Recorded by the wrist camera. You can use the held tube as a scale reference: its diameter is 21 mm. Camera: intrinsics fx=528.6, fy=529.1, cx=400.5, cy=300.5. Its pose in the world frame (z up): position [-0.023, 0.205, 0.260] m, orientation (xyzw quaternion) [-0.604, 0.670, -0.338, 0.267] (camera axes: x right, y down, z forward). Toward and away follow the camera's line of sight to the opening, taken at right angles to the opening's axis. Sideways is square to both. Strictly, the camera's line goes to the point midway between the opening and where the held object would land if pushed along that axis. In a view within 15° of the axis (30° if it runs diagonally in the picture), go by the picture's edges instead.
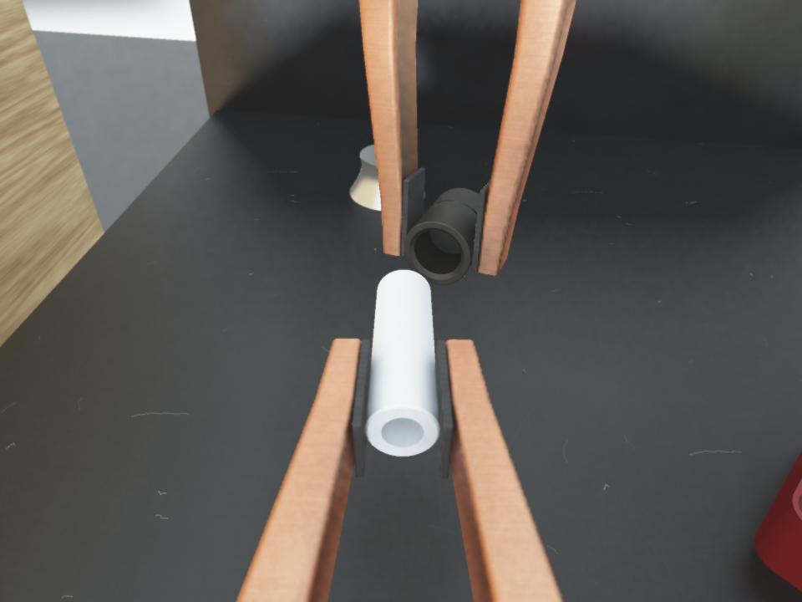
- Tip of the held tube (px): [403, 292]
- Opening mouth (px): [436, 254]
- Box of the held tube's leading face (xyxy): [377, 270, 430, 314]
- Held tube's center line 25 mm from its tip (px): [403, 331]
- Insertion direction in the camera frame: [0.38, -0.52, 0.77]
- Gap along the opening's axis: 28.6 mm
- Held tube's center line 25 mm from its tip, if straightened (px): [377, 328]
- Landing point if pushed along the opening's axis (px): [428, 259]
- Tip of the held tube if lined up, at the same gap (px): [412, 288]
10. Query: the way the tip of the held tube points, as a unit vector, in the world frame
[0.99, -0.14, -0.09]
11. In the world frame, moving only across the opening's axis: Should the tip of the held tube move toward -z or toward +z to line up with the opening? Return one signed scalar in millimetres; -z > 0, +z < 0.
-3.3
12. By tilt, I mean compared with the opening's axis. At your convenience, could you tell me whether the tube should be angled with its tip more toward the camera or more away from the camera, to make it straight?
Toward
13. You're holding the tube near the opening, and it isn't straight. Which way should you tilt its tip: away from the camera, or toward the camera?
toward
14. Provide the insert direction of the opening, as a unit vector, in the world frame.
[0.87, -0.49, -0.06]
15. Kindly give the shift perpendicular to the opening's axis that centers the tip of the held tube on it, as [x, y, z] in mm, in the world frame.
[-1.4, -2.8, 3.3]
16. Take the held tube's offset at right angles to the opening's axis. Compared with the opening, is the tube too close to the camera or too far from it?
Too far
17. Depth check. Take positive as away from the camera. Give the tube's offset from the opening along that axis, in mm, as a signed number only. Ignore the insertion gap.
+4.4
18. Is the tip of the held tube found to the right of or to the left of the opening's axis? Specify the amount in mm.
Left, 1.5 mm
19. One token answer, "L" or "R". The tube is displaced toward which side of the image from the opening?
L
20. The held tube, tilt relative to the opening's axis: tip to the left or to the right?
Left
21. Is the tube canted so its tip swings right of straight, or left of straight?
Left
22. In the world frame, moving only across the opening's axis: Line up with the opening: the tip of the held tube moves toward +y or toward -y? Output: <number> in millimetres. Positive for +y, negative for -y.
-2.8
